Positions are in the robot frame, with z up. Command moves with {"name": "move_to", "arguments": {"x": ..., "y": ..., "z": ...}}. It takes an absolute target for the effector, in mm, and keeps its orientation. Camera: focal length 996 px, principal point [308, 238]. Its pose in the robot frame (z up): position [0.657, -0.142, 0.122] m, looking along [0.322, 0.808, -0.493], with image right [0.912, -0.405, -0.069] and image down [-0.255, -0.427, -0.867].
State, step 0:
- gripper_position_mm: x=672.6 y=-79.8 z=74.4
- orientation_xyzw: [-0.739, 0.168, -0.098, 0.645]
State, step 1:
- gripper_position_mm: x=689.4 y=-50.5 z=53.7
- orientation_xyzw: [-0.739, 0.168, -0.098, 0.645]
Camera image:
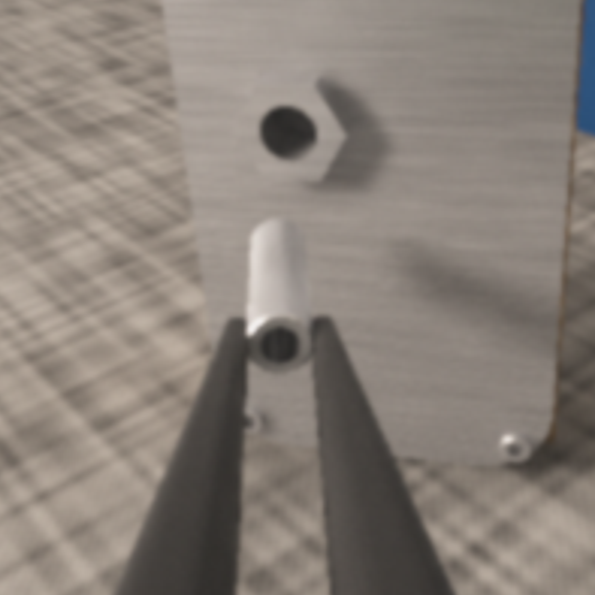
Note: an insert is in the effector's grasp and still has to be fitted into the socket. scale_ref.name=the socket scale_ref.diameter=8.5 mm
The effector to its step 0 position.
{"name": "move_to", "arguments": {"x": 672.6, "y": -79.8, "z": 74.4}}

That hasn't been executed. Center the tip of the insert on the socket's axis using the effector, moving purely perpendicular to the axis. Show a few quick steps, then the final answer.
Now at x=689.4 y=-50.5 z=53.7
Move by x=0.5 y=-0.4 z=13.6
x: 689.4 + 0.5 = 689.9
y: -50.5 - 0.4 = -50.9
z: 53.7 + 13.6 = 67.3
=> {"name": "move_to", "arguments": {"x": 689.9, "y": -50.9, "z": 67.3}}
